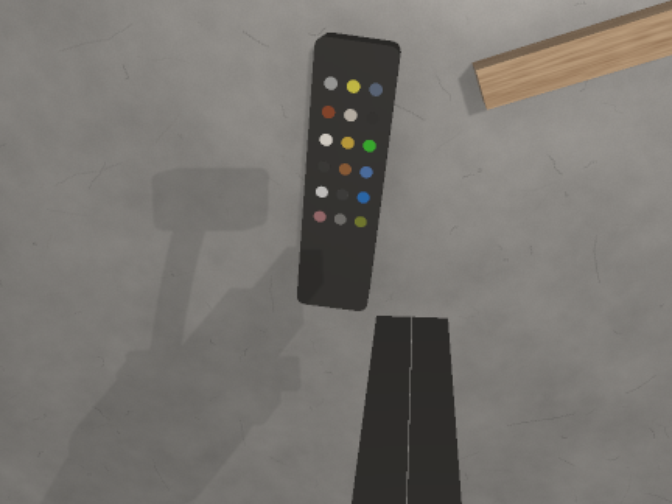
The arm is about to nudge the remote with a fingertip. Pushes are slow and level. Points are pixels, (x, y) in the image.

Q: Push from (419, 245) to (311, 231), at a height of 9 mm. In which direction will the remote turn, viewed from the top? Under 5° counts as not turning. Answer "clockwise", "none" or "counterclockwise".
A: clockwise

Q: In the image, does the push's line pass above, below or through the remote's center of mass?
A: Below it

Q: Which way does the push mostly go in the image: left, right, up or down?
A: left
